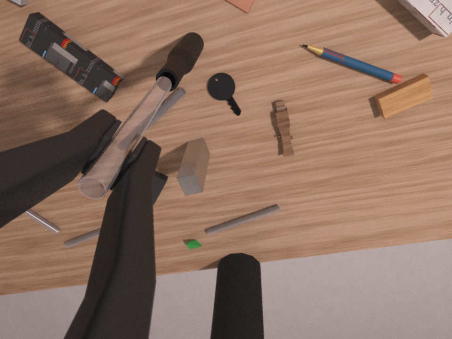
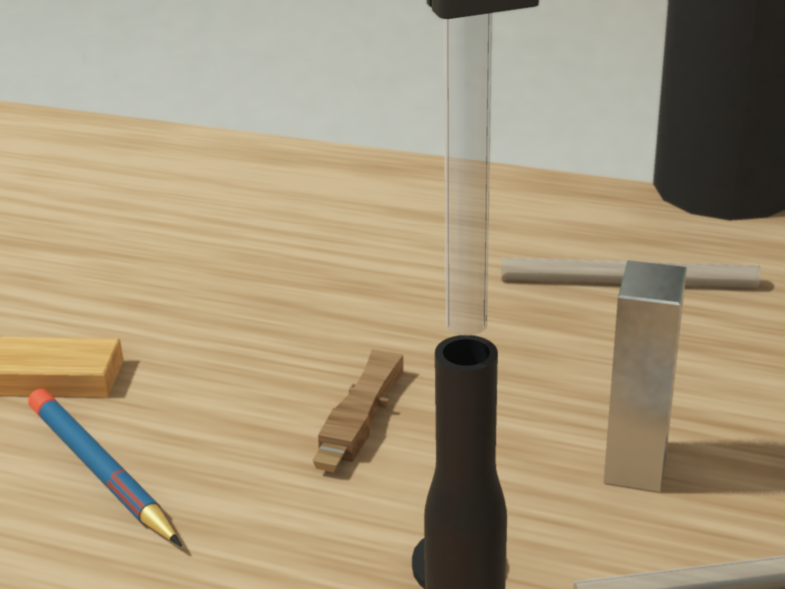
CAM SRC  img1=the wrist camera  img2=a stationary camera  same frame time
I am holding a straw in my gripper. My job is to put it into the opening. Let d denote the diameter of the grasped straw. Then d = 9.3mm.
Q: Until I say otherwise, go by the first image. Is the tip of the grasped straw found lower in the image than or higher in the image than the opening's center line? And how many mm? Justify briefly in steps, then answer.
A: Tip at (164, 84), opening at (167, 80)
Gap along the axis ≈ 7.7 mm
Pushed straight in, it lands at (166, 80)
Its miss has a component of 0.3 px toward the top of the picture
Scale that way ≈ 1.6 px/mm
Offset = 0.3 / 1.6 = 0.2 mm
Final answer: higher, 0.2 mm

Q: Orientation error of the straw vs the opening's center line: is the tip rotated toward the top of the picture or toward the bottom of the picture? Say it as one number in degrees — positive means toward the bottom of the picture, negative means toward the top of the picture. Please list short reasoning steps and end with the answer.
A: Tip at (164, 84)
50 mm back along its center line: (140, 118)
If it were straight, that would be at (139, 118)
The difference has a component of 0.6 px toward the bottom of the picture
At about 2.01 px/mm, that's 0.6 / 2.01 = 0.3 mm
Its back end leans asin(0.3 / 50) = 0° that way
Final answer: 0

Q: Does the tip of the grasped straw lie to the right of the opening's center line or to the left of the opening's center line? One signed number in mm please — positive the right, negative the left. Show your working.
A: Tip at (164, 84), opening at (167, 80)
Gap along the axis ≈ 7.7 mm
Pushed straight in, it lands at (166, 80)
Its miss has a component of 0.2 px to the left
Scale that way ≈ 1.58 px/mm
Offset = 0.2 / 1.58 = 0.1 mm
Final answer: -0.1
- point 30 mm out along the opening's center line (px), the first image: (155, 97)
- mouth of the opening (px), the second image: (466, 352)
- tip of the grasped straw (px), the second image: (466, 324)
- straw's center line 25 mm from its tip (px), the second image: (467, 225)
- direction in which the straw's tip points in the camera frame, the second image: [0.02, 0.85, 0.52]
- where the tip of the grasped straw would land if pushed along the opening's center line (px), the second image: (466, 352)

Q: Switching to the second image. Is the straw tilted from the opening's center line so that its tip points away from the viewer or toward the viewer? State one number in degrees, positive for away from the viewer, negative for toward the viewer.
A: 0
